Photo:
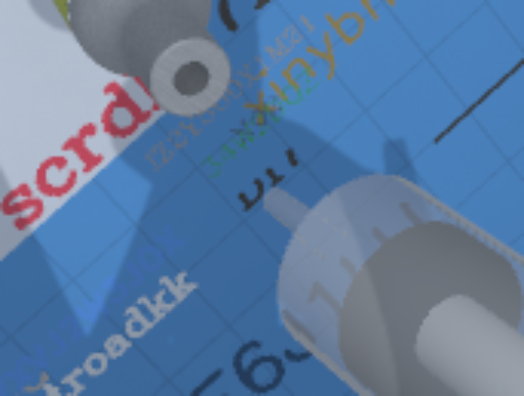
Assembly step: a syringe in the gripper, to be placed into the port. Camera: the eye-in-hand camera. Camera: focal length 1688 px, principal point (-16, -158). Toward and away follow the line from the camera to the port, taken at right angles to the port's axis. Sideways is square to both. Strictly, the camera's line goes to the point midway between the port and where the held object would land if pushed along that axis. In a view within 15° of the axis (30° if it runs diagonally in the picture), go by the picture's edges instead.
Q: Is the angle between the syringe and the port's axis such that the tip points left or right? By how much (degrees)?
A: Left, 12°
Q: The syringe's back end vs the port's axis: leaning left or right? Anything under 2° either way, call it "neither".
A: Right
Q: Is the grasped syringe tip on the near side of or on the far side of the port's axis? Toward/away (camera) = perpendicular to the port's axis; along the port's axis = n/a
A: Far side
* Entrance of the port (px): (191, 78)
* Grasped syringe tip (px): (273, 199)
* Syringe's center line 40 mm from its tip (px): (498, 370)
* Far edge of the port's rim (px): (200, 92)
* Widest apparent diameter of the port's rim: 38 px
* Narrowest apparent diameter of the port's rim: 32 px
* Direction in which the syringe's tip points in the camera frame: [-0.43, -0.26, 0.86]
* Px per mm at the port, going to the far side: 6.2
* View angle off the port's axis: 32°
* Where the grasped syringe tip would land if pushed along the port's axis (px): (195, 89)
